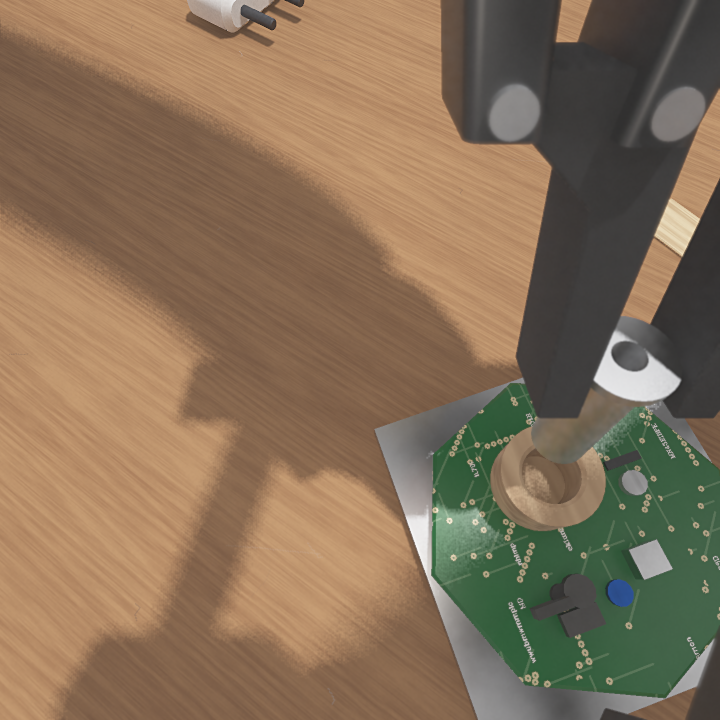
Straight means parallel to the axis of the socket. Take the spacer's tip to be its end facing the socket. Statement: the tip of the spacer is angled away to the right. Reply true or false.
false
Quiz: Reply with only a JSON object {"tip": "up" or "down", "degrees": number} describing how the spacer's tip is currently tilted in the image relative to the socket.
{"tip": "down", "degrees": 8.4}
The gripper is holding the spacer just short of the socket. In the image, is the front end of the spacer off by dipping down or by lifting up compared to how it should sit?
down
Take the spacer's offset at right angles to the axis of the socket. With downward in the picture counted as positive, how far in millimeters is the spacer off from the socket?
-5.0 mm
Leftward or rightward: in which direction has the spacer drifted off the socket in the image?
Leftward
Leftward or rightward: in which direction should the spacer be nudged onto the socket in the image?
Rightward
